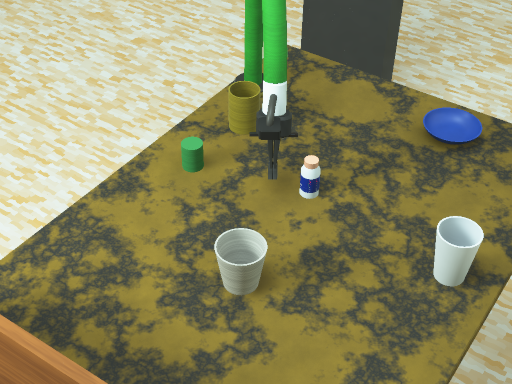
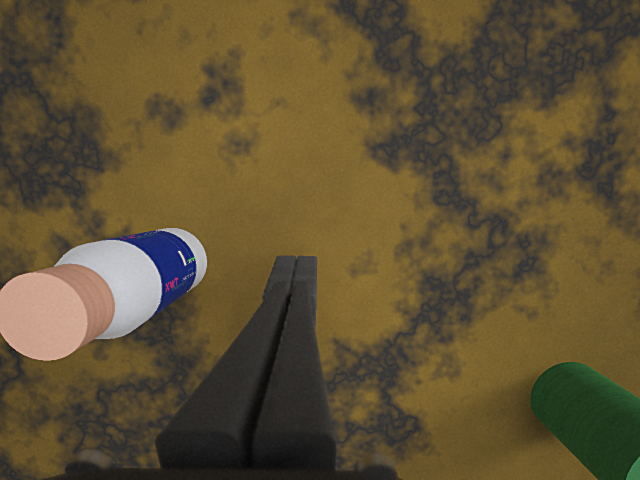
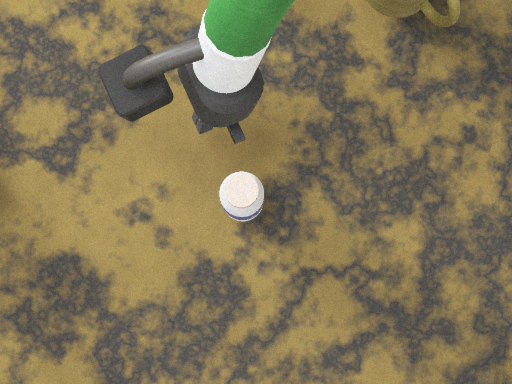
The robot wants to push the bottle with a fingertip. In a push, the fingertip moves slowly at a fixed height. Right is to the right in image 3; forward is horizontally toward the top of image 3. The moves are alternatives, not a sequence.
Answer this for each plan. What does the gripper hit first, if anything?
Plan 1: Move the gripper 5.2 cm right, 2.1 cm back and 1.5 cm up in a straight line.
Nothing
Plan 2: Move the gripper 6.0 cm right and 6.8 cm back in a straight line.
The bottle
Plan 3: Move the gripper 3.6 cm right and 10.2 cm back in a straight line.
The bottle
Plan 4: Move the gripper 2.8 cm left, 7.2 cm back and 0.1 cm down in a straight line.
Nothing
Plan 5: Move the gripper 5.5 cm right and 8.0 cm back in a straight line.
The bottle
